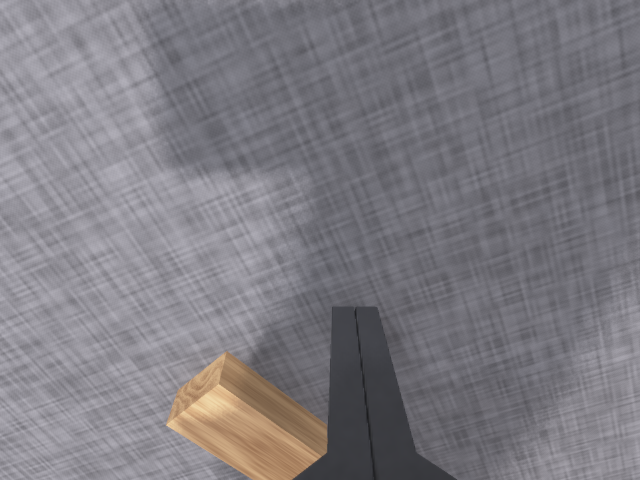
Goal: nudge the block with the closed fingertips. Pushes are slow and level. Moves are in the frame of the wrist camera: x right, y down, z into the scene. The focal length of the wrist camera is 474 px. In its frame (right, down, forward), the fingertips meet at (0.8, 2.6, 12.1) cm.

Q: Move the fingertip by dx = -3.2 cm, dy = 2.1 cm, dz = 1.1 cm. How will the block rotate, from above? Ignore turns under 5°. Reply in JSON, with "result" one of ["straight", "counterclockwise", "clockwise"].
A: {"result": "counterclockwise"}

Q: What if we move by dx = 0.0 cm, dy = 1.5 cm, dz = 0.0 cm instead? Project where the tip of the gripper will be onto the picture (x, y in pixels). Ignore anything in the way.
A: (352, 399)
